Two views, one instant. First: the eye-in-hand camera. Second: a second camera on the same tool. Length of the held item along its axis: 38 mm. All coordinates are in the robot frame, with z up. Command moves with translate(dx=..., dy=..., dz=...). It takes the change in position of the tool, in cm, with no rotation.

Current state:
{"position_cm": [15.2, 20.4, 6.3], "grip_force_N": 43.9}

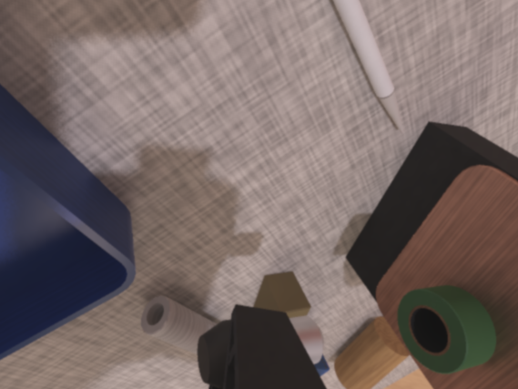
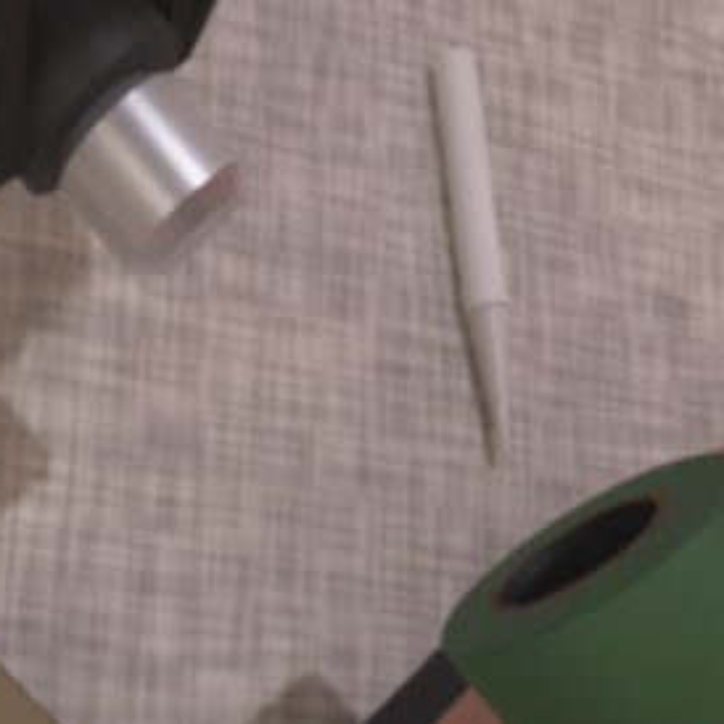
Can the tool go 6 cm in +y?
translate(dx=0.0, dy=6.0, dz=0.0)
